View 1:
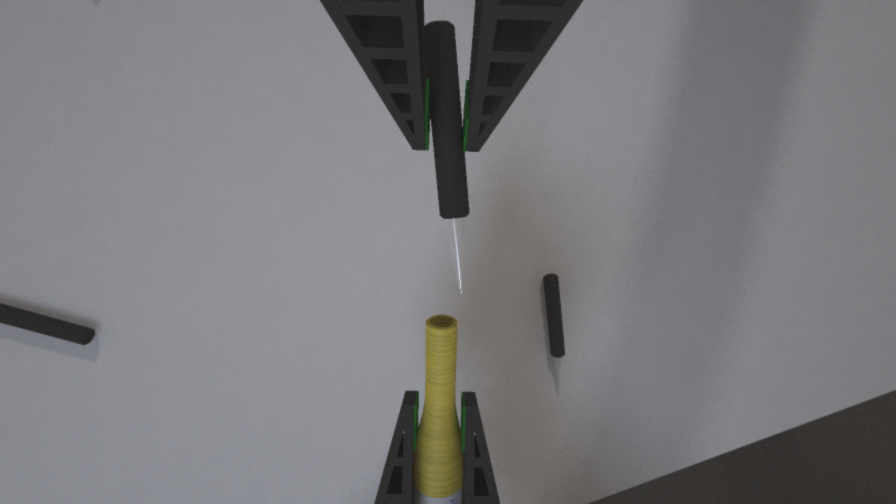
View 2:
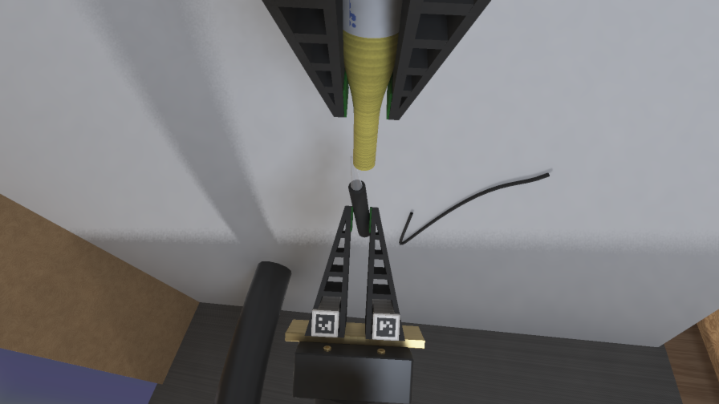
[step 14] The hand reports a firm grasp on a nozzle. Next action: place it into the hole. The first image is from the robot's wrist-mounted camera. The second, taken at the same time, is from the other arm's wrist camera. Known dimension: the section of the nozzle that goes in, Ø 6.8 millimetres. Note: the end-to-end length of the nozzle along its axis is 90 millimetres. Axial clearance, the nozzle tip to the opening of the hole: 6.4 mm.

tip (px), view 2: (351, 156)

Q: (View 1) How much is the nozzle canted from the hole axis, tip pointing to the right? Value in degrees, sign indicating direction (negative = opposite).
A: +7

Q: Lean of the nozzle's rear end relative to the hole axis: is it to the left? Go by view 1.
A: yes
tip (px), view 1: (461, 291)
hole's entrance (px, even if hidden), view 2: (364, 163)

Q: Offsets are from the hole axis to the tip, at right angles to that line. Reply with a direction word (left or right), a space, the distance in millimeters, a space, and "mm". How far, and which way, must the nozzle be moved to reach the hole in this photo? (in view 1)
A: left 6.7 mm

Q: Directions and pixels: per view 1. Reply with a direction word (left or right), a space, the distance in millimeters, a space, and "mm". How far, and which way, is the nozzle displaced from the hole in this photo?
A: right 6.7 mm

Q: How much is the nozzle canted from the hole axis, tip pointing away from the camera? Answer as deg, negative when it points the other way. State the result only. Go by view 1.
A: -7

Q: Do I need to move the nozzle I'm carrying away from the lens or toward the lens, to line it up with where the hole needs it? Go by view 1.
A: I need to move it toward the lens.
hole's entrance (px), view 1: (441, 321)
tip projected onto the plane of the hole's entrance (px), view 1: (460, 307)
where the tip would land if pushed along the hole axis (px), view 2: (351, 148)
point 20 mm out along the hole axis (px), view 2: (362, 189)
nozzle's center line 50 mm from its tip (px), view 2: (360, 204)
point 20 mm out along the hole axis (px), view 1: (443, 267)
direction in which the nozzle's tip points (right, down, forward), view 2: [-0.09, -0.52, -0.85]
